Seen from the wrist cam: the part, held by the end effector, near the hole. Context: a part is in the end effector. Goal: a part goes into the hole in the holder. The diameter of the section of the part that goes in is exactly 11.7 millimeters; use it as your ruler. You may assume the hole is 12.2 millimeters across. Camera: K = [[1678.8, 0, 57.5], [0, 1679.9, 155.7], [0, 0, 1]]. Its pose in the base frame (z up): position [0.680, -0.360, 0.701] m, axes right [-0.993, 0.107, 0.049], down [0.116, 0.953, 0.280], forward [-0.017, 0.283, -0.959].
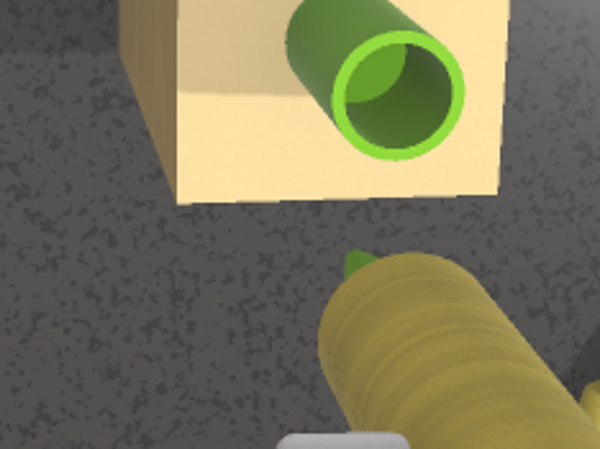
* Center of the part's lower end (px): (356, 259)
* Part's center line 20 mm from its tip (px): (401, 329)
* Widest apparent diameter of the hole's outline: 111 px
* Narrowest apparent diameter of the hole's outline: 102 px
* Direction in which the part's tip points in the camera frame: [-0.05, -0.28, 0.96]
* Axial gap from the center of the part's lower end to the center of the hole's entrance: 9 mm
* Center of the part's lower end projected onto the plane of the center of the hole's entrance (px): (338, 232)
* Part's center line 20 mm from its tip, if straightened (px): (401, 329)

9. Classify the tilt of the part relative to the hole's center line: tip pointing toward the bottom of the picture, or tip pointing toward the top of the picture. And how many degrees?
0°

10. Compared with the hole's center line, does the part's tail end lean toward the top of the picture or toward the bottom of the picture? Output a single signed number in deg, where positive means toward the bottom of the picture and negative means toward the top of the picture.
0

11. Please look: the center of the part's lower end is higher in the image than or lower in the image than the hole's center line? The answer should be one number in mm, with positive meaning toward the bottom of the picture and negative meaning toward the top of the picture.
16

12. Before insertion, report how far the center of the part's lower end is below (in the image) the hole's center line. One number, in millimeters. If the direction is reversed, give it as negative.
16

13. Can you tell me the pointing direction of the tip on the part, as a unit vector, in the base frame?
[0.00, 0.00, -1.00]

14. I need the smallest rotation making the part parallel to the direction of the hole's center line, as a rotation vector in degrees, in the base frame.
[0, 0, 0]

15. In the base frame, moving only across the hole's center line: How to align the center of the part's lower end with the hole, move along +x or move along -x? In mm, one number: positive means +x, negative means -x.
-8

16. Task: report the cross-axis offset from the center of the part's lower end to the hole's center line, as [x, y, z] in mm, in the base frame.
[-7.7, -15.1, 0.0]

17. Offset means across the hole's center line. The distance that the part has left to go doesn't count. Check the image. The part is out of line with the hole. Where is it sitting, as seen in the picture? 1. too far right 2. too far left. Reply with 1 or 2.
2

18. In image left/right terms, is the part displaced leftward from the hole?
Yes
